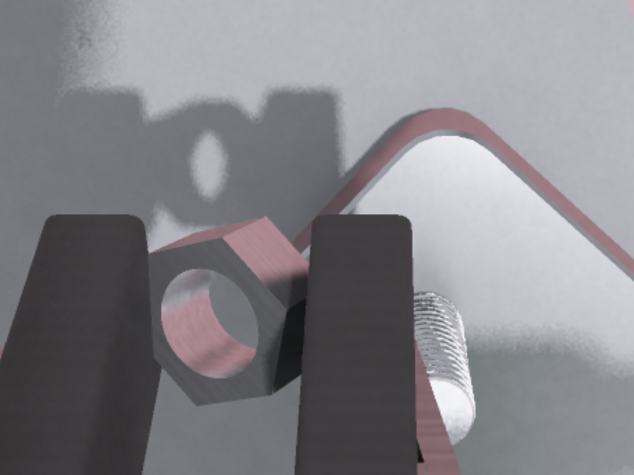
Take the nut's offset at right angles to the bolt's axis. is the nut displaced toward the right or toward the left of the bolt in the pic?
toward the left
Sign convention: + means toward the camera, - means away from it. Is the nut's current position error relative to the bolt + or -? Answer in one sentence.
The error is +.
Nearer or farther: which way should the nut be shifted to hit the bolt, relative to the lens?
Farther
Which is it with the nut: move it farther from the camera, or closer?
Move it farther from the camera, 15.7 mm.
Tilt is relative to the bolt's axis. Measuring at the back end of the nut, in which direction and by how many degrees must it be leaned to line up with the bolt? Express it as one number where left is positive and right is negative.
-27°
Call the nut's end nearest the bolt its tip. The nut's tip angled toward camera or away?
away
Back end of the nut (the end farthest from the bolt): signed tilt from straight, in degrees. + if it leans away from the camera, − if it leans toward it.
-2°
